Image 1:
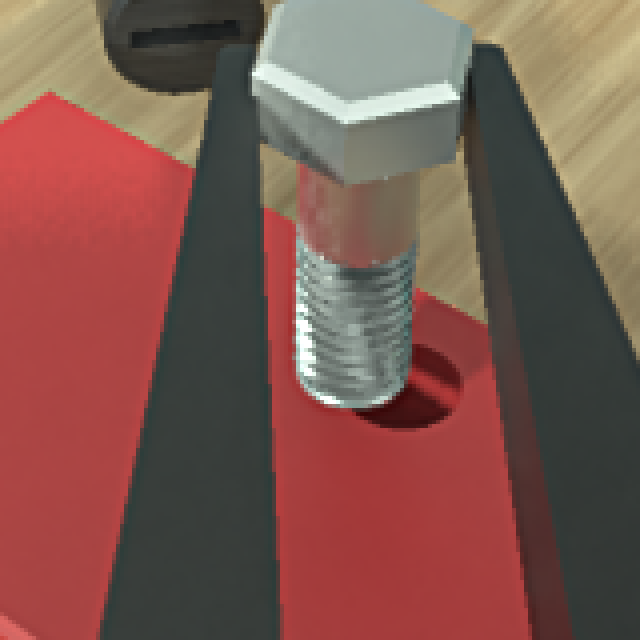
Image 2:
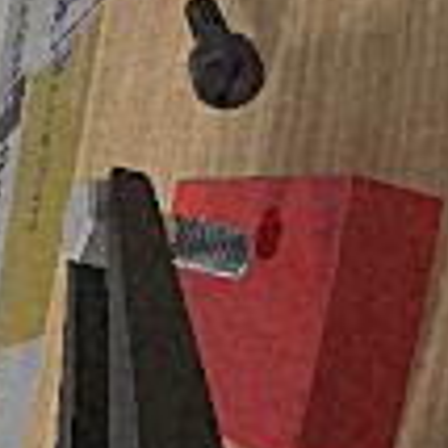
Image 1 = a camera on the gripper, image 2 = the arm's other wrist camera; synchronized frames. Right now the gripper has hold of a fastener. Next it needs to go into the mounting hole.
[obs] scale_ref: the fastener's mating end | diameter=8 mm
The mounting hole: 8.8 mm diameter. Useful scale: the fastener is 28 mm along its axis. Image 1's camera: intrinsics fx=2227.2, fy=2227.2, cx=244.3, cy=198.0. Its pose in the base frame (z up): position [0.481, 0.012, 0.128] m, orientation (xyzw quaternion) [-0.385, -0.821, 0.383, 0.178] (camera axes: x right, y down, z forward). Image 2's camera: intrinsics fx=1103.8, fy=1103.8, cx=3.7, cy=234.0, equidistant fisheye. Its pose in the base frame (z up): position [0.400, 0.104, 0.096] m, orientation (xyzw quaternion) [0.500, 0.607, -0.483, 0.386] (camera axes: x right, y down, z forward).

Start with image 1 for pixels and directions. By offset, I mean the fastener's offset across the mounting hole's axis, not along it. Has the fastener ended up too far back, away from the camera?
No
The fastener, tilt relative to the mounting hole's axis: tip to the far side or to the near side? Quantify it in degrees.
0 deg
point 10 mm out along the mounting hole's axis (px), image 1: (406, 279)
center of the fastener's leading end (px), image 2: (240, 254)
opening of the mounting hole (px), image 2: (268, 234)
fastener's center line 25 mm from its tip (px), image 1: (363, 78)
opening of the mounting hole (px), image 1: (400, 384)
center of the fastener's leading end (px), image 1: (352, 370)
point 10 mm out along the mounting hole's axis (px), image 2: (212, 221)
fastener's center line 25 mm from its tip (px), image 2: (92, 221)
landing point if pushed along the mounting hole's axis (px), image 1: (350, 405)
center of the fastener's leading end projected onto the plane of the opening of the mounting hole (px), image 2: (259, 258)
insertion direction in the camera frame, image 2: [0.95, 0.20, 0.24]
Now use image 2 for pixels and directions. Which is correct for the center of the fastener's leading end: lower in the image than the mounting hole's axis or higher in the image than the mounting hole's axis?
lower
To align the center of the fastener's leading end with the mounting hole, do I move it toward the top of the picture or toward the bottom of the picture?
up
